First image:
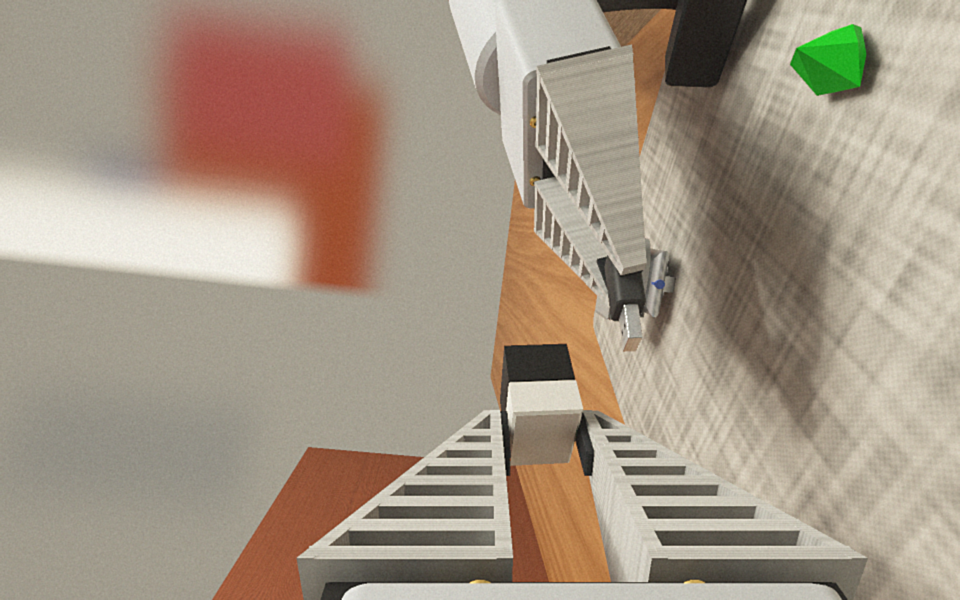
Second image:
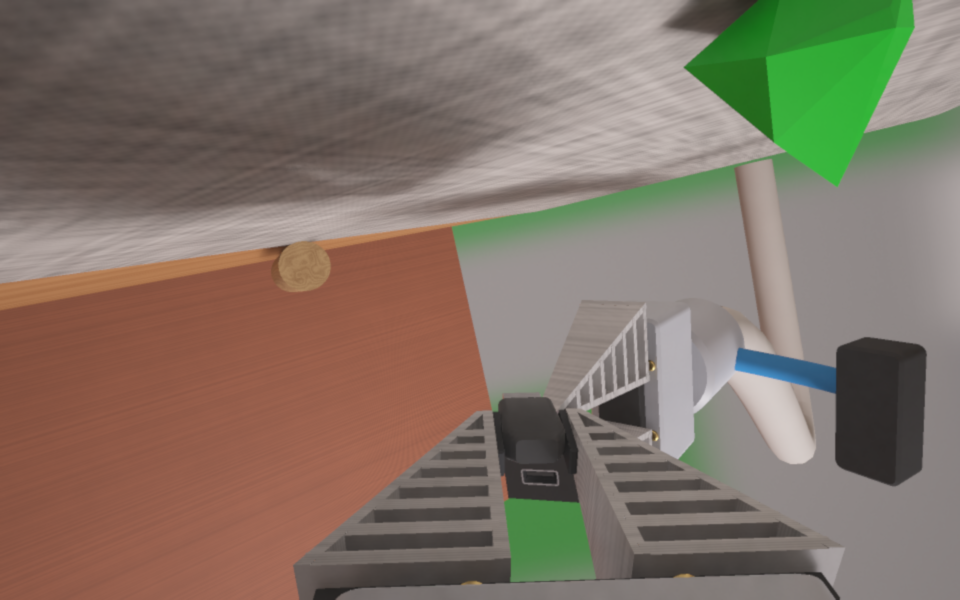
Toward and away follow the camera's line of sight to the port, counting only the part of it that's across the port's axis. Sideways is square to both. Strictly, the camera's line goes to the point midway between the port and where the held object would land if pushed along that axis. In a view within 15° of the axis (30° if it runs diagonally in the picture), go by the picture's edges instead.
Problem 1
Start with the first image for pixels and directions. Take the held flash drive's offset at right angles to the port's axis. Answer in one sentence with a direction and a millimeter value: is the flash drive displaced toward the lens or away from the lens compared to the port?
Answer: It is displaced 11.1 mm away from the lens.
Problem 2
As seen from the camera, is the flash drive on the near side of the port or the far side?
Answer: far
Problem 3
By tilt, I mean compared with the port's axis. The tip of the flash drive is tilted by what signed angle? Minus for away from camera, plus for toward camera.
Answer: -18°
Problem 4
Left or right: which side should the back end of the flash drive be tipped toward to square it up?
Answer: Left
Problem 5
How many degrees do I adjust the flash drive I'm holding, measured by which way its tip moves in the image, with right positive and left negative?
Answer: 9°
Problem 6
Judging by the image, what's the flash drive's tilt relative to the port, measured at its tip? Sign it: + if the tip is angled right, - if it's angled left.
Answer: -9°
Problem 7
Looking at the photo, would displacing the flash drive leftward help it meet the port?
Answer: Yes
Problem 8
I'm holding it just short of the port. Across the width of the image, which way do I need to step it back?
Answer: To the left.
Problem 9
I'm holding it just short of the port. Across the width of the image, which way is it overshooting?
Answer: To the right.
